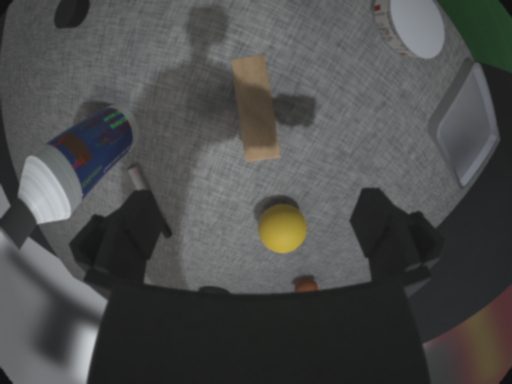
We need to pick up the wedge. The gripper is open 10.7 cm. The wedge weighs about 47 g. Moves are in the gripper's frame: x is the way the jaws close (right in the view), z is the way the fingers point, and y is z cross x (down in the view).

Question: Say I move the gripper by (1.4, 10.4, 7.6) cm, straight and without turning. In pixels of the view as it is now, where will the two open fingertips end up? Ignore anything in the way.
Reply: (223, 229) and (313, 227)

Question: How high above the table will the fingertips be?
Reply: 6.0 cm

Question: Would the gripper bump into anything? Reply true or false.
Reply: false

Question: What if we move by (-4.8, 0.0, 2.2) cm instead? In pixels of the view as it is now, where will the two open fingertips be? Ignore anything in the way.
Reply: (116, 185) and (266, 181)

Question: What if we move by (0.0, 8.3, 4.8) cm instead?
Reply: (204, 236) and (311, 235)

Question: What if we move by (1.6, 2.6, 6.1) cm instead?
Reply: (212, 181) and (335, 180)

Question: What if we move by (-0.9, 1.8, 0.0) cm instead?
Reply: (155, 228) and (331, 227)

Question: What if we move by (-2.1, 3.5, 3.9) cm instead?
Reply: (166, 207) and (297, 207)

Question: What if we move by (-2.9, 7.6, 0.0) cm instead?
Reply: (162, 271) and (288, 276)

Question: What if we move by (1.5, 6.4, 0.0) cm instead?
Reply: (206, 268) and (343, 264)

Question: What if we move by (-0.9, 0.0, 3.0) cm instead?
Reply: (163, 176) and (324, 174)
